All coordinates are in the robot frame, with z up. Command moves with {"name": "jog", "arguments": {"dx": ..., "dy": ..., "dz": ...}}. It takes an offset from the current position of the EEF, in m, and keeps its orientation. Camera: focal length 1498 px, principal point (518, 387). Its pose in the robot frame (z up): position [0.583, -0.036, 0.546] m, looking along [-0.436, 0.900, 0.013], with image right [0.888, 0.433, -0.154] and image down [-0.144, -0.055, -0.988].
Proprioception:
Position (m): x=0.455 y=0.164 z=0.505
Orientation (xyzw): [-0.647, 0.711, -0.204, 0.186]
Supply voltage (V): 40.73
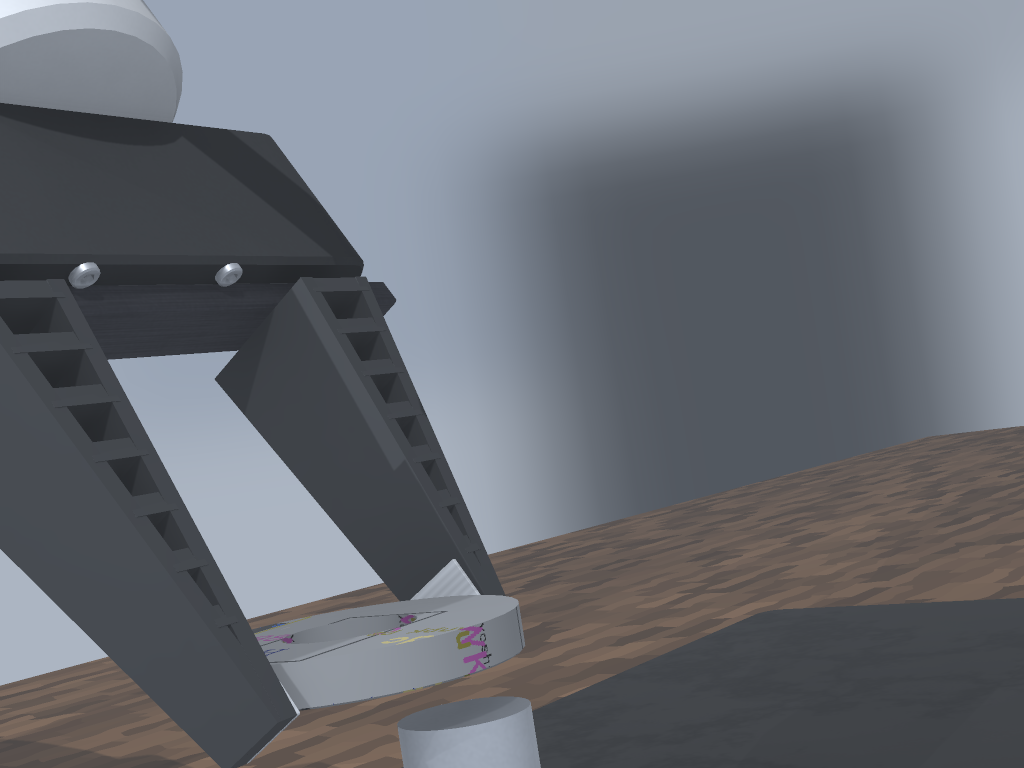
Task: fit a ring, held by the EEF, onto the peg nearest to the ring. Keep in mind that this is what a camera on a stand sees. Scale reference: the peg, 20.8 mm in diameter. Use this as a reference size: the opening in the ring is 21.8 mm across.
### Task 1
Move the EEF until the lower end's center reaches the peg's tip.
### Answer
{"name": "jog", "arguments": {"dx": 0.018, "dy": 0.000, "dz": -0.008}}
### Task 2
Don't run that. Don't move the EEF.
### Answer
{"name": "jog", "arguments": {"dx": 0.000, "dy": 0.000, "dz": 0.000}}
